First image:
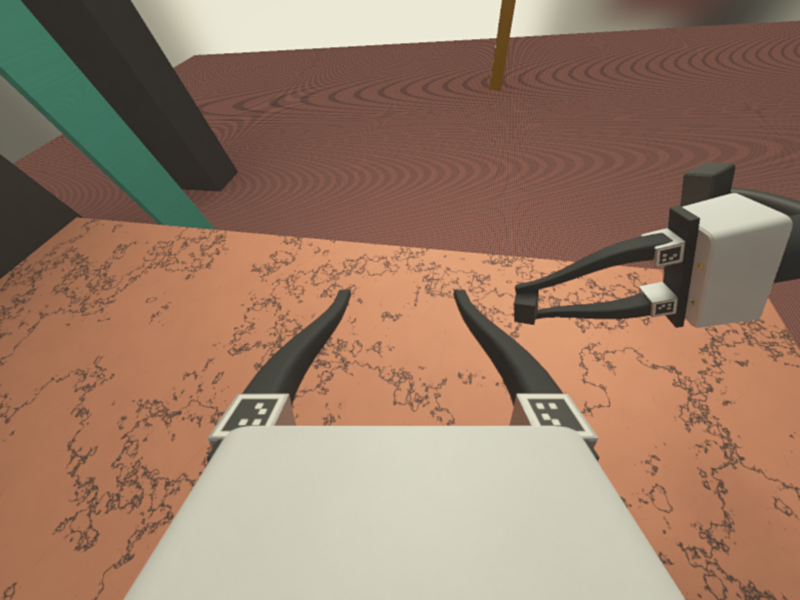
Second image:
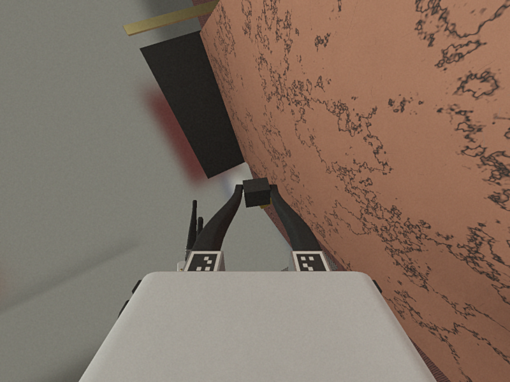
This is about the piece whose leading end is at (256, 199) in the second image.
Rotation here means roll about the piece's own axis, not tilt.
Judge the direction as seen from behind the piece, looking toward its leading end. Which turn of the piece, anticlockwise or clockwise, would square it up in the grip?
Clockwise

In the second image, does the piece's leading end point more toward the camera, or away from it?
Away

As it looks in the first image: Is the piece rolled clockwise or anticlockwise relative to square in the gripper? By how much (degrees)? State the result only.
Clockwise, 10 degrees

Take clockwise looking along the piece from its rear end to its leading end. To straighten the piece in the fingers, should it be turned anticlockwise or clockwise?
Clockwise
